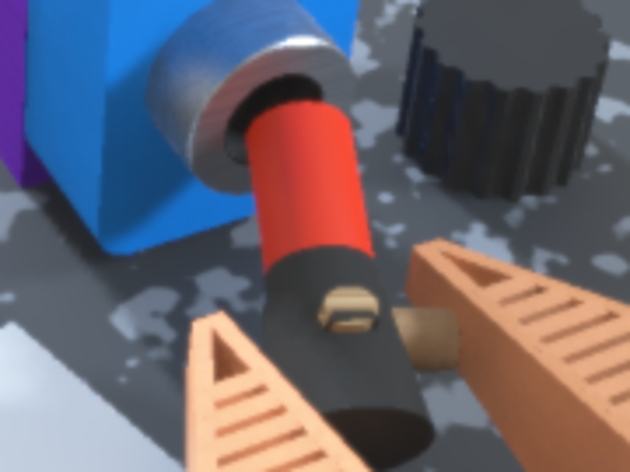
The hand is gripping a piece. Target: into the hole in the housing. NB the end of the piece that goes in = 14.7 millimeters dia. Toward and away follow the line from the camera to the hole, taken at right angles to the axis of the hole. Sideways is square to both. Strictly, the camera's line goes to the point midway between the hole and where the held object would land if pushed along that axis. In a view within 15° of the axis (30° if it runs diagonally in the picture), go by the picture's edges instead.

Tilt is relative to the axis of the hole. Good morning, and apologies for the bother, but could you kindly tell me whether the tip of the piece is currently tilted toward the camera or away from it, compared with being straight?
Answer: Toward
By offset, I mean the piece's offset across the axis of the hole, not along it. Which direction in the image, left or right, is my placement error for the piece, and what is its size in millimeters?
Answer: Right, 1.6 mm
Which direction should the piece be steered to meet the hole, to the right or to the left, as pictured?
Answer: It should be steered to the left.
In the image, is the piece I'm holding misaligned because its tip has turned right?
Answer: Yes
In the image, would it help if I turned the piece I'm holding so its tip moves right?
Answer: No
